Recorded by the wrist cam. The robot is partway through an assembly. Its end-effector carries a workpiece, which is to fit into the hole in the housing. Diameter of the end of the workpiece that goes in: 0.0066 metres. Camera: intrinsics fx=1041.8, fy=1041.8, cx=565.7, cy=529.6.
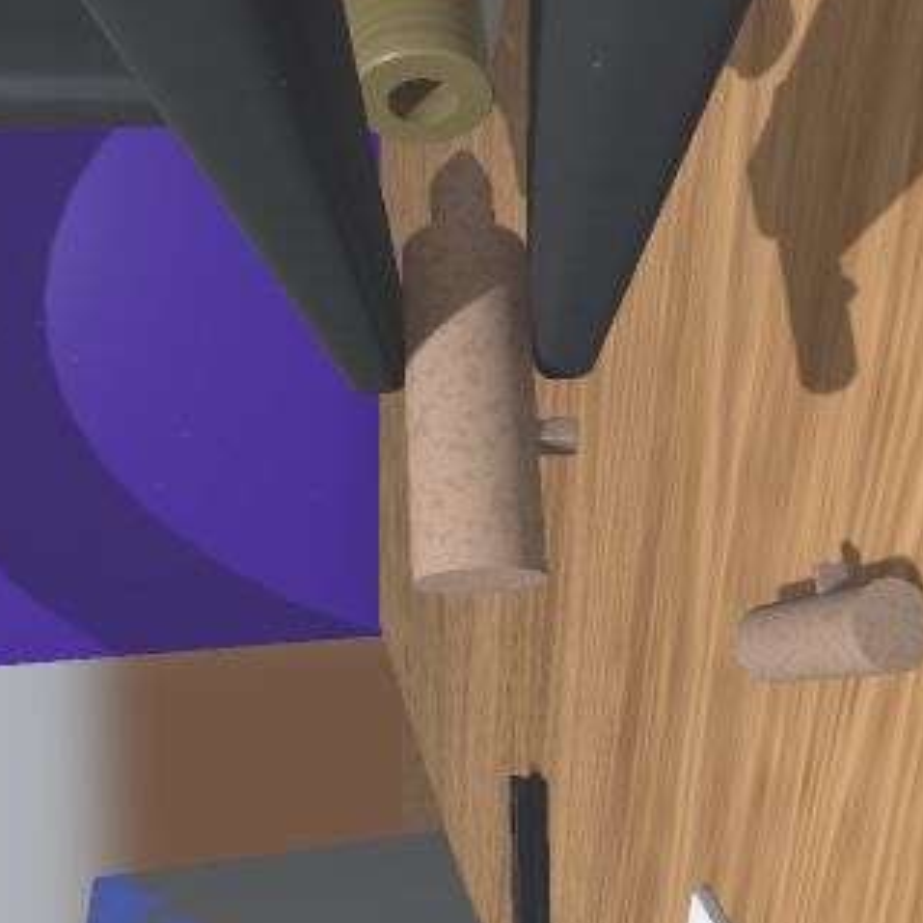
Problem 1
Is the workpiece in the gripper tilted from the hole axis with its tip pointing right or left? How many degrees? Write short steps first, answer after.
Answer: Tip at x=459, y=158
30 mm back along its center line: x=472, y=427
If it were straight, that would be at x=484, y=427
The difference has a component of 12.1 px left
At about 10.17 px/mm, that's 12.1 / 10.17 = 1.2 mm
Its tail end leans asin(1.2 / 30) = 2° that way, so its tip points right
=> 2° right
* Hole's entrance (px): x=422, y=102
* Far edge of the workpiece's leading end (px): x=460, y=167
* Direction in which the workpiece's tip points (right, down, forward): [-0.07, -0.97, 0.24]
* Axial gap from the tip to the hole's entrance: 6.7 mm
